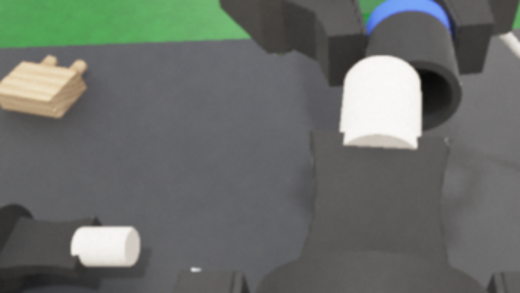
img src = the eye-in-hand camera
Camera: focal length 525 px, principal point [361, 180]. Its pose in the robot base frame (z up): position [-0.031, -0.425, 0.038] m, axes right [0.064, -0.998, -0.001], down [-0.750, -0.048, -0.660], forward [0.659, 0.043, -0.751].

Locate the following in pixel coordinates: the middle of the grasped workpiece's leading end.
[382, 84]
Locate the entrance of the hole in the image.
[414, 99]
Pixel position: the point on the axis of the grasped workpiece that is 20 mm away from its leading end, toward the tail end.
[379, 155]
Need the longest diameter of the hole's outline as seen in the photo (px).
77 px
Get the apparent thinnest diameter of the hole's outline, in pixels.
57 px
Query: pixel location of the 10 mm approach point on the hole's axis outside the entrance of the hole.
[417, 130]
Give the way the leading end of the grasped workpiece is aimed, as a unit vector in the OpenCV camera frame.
[0.05, -0.81, 0.59]
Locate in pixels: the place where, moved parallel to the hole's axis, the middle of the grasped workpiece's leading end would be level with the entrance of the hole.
[382, 81]
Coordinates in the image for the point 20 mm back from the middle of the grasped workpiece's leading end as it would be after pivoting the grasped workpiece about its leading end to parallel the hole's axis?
[386, 150]
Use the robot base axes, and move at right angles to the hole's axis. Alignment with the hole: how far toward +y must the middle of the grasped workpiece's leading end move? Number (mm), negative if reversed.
-7.4
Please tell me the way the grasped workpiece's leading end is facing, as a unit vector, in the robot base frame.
[1.00, 0.01, 0.09]
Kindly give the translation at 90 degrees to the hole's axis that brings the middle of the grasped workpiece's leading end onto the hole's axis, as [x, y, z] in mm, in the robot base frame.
[0.7, -7.4, -5.2]
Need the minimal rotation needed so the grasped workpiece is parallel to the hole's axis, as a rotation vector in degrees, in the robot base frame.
[0, 4, 4]
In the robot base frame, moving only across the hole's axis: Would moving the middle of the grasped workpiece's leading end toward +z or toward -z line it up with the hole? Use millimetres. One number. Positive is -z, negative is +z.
5.2
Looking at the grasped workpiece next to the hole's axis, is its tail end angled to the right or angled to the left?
left
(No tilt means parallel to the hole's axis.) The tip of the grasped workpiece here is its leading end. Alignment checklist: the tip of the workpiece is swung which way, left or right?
right
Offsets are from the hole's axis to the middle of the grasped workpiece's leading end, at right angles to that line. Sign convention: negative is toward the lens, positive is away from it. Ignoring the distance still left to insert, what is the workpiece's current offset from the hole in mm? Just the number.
-6.0
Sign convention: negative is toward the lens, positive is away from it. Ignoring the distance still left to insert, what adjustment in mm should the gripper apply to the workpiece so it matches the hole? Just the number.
6.0
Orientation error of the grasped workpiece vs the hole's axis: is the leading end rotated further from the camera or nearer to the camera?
nearer
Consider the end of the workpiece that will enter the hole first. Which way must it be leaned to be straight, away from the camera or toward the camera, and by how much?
Away from the camera, 3.4°
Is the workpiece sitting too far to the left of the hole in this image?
Yes
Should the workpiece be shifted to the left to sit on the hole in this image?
No
